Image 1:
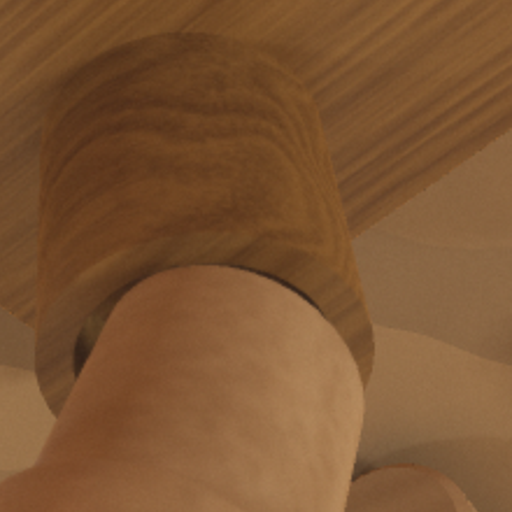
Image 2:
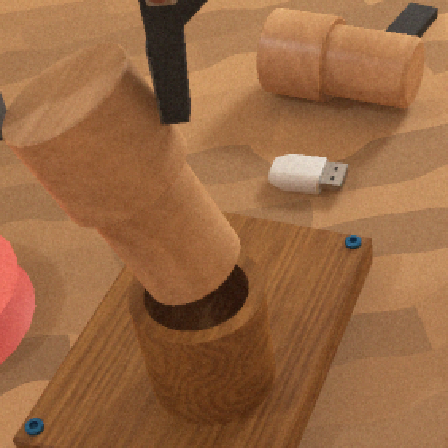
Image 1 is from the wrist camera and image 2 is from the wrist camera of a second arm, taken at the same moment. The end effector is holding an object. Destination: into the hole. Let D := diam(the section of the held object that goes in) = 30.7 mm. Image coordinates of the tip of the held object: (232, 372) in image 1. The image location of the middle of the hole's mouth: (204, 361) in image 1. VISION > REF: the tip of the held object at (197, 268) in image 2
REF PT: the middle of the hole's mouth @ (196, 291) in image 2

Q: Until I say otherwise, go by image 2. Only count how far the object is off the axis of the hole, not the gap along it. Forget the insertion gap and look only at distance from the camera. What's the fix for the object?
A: Move it toward the camera.

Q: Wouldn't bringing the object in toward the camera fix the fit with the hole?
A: Yes

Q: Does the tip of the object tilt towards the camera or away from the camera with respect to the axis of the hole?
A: towards

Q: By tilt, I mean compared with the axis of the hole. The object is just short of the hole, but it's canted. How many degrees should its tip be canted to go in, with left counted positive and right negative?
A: +21°
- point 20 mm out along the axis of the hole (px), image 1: (219, 507)
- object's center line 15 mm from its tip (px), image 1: (200, 460)
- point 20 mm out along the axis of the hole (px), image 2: (185, 241)
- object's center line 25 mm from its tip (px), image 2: (152, 210)
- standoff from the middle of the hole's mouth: 5.0 mm
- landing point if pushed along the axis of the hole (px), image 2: (199, 280)
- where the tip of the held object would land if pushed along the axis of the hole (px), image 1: (227, 339)
